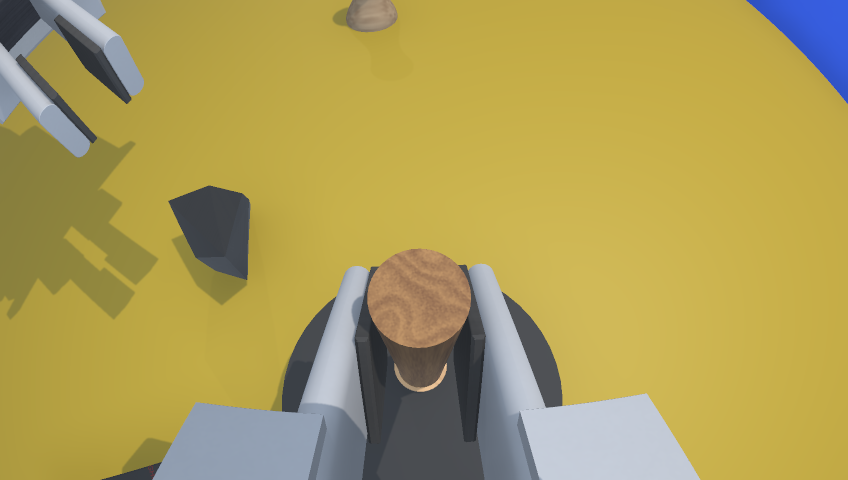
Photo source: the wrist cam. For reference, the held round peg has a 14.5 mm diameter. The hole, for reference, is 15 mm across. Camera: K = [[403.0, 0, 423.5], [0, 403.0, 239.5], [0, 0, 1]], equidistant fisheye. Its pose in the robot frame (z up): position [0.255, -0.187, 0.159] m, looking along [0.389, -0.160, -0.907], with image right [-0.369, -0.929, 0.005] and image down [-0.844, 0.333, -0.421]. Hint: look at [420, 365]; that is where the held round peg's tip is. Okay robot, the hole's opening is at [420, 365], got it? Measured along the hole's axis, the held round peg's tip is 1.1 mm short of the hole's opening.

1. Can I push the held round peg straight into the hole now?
Yes. It's lined up and straight, so slide it straight in.

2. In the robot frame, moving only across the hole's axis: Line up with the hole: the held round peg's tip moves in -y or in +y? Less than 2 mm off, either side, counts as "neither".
neither

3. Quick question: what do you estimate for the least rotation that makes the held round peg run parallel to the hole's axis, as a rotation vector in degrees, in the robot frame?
[0, 0, 0]

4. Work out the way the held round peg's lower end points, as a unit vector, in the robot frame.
[0.00, 0.00, -1.00]

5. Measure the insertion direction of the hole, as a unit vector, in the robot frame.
[0.00, 0.00, -1.00]
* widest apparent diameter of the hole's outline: 45 px
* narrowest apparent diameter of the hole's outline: 43 px
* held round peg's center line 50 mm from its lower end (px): [420, 337]
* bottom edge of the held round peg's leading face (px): [420, 387]
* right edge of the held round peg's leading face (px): [442, 365]
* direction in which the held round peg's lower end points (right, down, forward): [0.00, 0.42, 0.91]
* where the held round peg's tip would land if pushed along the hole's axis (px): [420, 365]
